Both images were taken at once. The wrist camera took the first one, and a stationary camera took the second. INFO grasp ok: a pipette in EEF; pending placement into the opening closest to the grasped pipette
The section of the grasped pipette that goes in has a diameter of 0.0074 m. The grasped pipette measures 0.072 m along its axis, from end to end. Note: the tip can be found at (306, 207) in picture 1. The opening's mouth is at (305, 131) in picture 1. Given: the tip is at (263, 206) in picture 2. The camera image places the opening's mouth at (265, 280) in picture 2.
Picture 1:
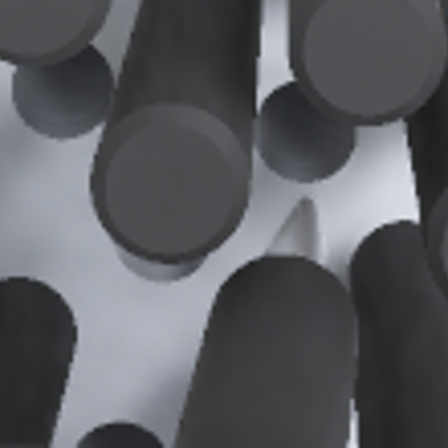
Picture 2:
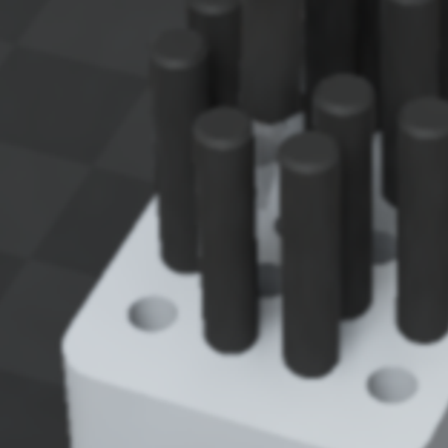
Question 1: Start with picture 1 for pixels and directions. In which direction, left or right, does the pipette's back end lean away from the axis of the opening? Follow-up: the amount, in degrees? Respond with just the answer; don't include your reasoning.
left, 4 degrees

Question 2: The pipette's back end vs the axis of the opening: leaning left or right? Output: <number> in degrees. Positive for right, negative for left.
-4
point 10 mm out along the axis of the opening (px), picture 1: (306, 170)
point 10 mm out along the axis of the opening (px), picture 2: (264, 239)
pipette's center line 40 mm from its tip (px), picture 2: (272, 24)
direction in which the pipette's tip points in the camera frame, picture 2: [-0.08, 0.73, 0.68]
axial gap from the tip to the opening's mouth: 17.7 mm
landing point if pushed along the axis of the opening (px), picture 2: (265, 279)
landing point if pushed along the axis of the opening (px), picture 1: (305, 134)
